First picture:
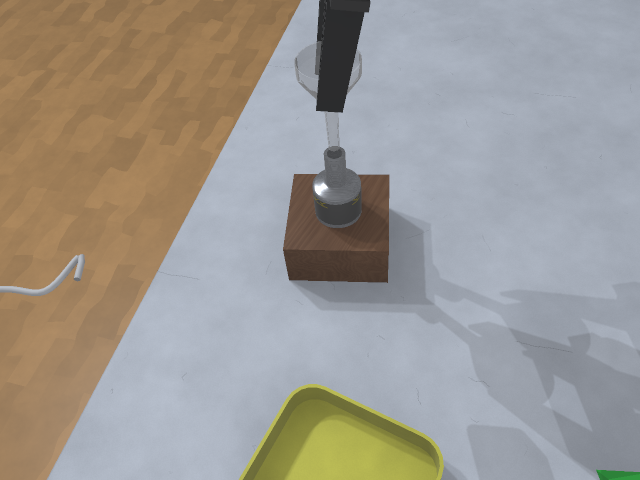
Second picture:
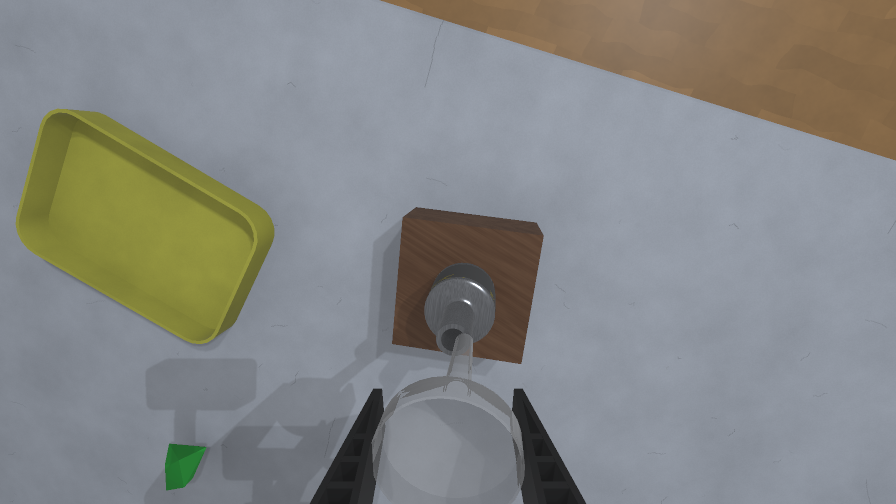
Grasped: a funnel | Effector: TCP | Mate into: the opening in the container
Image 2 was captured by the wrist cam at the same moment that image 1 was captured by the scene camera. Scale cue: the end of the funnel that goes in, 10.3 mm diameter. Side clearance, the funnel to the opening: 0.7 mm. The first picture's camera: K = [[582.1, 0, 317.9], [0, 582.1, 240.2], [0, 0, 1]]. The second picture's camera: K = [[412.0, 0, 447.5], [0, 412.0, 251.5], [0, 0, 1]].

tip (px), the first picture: (334, 147)
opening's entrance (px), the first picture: (334, 153)
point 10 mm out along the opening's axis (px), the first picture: (333, 143)
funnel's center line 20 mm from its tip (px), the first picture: (332, 127)
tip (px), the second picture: (464, 341)
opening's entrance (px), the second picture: (453, 340)
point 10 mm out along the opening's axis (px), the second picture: (451, 350)
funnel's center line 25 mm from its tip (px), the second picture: (460, 369)
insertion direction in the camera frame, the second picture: [0.11, -0.24, 0.96]
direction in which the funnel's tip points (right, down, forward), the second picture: [0.11, -0.24, 0.96]
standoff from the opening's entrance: 1.1 mm
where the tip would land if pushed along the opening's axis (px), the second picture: (464, 340)
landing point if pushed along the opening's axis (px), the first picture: (334, 148)
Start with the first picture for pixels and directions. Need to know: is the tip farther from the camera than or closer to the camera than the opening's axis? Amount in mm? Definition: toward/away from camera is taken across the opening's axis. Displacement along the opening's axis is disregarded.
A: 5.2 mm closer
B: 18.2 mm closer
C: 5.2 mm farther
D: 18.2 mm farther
C
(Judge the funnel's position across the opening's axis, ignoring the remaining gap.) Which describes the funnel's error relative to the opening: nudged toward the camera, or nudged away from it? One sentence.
It's nudged away from the camera.
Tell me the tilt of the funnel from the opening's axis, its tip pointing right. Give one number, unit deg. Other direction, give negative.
0
